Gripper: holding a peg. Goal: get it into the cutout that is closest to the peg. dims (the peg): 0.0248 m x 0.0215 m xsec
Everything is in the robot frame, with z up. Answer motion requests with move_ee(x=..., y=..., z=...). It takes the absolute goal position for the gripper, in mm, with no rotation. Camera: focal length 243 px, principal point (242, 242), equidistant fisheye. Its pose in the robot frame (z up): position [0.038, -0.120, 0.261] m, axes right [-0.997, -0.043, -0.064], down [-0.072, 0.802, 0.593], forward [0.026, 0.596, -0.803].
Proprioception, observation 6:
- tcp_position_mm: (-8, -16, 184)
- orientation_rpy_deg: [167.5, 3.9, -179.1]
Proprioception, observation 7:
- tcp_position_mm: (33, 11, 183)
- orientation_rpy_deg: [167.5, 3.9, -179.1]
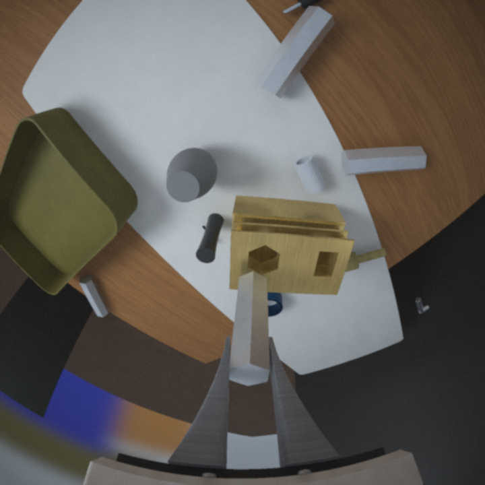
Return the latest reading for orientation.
[167.5, 3.9, -179.1]
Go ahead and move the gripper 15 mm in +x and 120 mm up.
move_ee(x=48, y=11, z=303)
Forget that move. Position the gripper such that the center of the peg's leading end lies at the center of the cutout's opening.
move_ee(x=26, y=-3, z=170)
